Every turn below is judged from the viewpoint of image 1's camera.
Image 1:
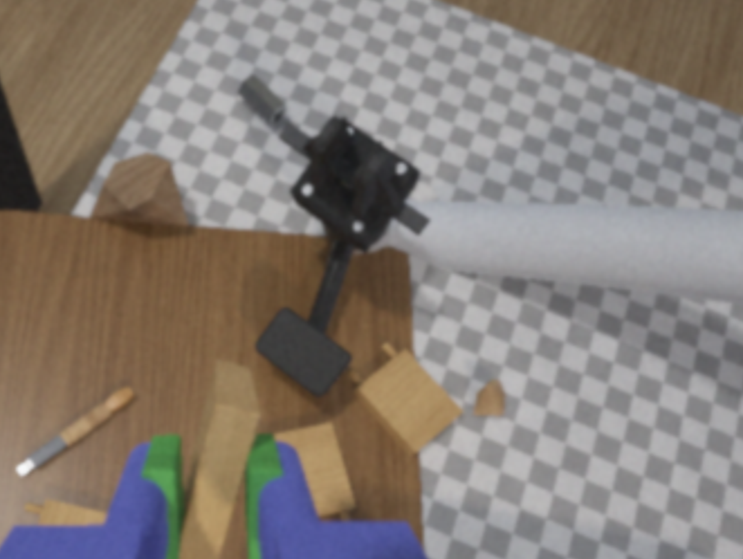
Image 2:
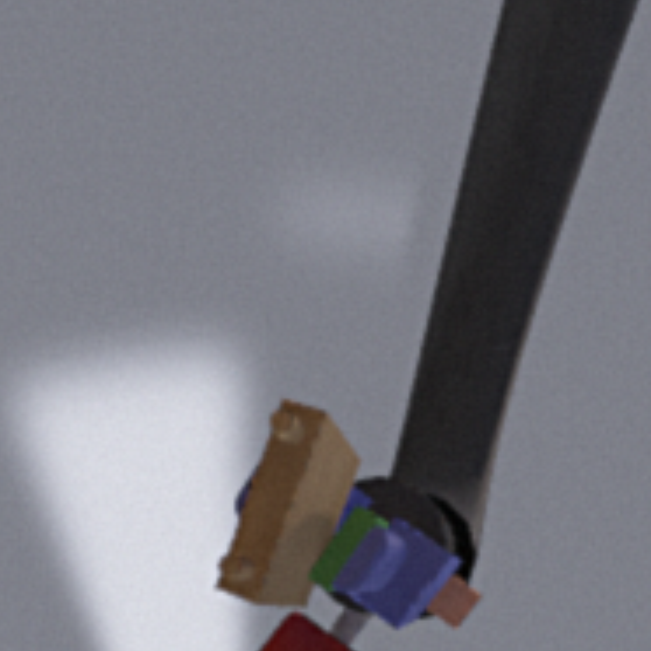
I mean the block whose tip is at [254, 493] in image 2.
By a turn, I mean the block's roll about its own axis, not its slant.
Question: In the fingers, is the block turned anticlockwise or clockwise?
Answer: clockwise
